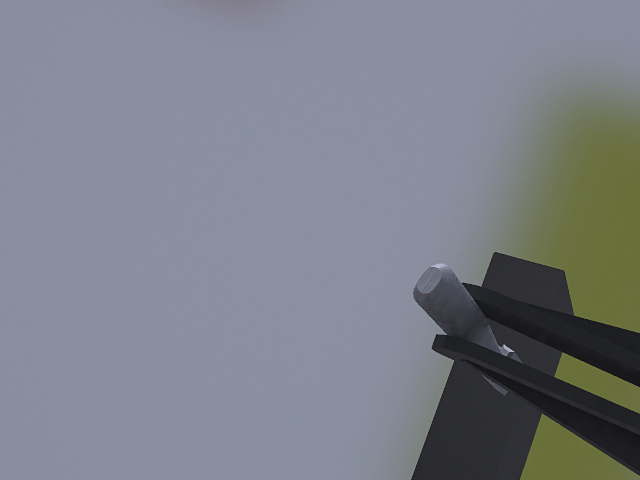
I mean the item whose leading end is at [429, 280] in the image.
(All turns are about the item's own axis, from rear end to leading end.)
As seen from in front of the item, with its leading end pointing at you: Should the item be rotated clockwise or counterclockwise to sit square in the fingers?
Counterclockwise

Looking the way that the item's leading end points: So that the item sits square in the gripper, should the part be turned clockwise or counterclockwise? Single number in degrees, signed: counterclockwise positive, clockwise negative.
-18.4

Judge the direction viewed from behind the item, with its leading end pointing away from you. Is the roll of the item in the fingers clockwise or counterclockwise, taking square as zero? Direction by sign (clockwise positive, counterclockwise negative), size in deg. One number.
-18.4

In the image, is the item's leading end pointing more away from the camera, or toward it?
Toward

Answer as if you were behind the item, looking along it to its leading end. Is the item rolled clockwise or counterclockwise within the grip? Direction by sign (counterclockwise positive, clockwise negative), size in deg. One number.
18.4
